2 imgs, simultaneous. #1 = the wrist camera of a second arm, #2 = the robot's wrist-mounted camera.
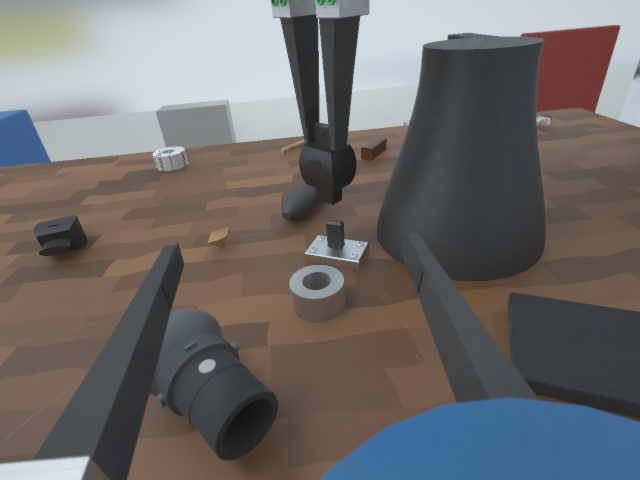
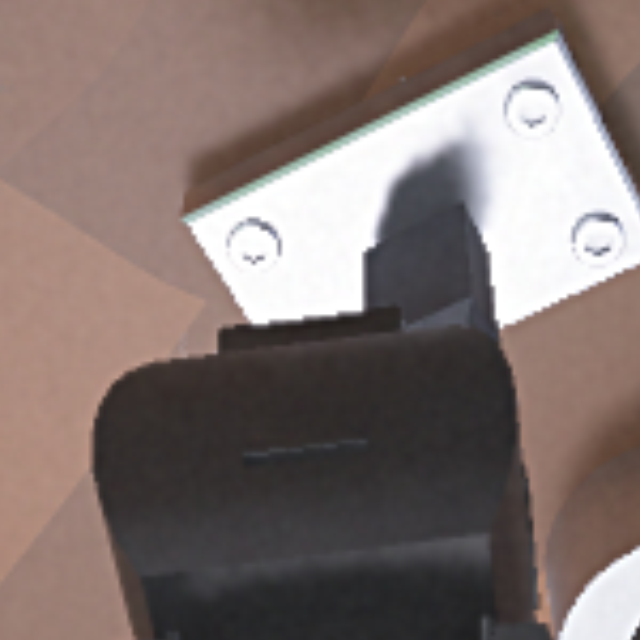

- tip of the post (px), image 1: (334,220)
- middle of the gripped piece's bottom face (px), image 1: (329,199)
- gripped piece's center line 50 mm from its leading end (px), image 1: (326,132)
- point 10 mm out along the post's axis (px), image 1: (333,208)
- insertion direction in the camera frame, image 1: [0.07, 0.85, 0.53]
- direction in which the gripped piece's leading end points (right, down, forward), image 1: [0.06, 0.83, 0.56]
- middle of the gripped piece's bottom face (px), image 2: (317,368)
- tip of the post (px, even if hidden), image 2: (433,355)
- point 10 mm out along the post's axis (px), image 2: (436,410)
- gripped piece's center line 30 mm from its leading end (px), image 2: (327,570)
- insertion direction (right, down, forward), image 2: [-0.05, -0.61, 0.79]
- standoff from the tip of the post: 11.6 mm
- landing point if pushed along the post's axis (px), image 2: (319,305)
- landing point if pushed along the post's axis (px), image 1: (330,213)

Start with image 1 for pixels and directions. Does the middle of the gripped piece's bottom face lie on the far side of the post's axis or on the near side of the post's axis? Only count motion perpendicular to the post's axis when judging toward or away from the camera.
far side

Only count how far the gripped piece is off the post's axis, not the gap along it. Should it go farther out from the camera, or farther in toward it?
Farther in toward the camera, 11.5 mm.

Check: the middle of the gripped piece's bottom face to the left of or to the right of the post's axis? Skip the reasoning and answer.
left

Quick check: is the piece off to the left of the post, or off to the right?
It's off to the left.

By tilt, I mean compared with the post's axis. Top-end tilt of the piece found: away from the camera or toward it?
The top end is tilted 2° toward the camera.

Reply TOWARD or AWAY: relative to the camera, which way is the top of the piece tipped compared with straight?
TOWARD

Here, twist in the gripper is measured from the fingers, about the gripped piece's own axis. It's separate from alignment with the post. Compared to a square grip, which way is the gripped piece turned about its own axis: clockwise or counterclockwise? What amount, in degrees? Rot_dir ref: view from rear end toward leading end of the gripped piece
counterclockwise, 5°

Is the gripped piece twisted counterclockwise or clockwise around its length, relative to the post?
clockwise

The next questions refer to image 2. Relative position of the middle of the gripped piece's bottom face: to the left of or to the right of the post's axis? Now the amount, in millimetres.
left, 10.5 mm

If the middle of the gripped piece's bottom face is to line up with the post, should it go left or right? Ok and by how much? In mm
right, 10.5 mm
